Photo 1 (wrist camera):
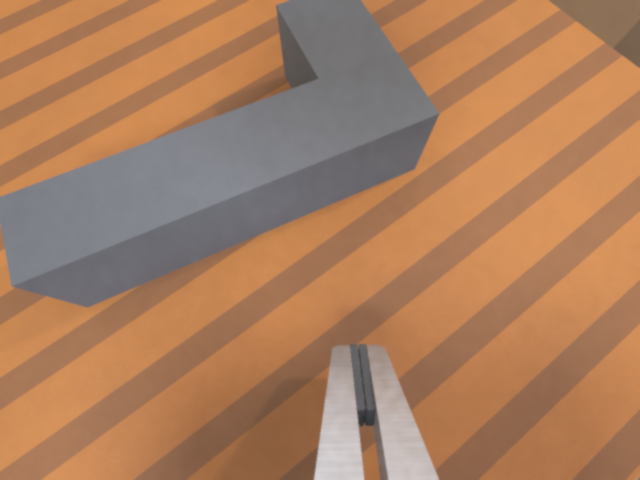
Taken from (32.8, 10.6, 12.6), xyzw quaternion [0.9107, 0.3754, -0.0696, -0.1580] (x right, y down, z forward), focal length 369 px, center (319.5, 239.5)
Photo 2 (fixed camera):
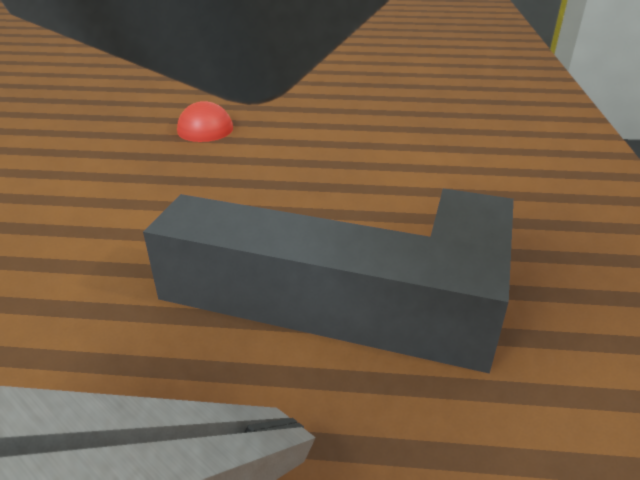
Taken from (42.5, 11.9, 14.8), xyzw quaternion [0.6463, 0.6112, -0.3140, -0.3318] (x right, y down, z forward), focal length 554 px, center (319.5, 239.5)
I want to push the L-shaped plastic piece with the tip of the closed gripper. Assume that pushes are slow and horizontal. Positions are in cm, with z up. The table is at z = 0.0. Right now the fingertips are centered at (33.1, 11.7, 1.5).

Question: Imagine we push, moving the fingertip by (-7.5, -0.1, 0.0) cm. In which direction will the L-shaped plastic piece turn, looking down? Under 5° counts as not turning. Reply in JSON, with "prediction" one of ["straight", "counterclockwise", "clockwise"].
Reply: {"prediction": "clockwise"}

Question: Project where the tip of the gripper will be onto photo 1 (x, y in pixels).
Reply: (193, 191)

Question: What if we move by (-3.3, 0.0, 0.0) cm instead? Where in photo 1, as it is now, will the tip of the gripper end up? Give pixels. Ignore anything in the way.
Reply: (279, 273)

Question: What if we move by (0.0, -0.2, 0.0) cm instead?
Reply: (353, 355)
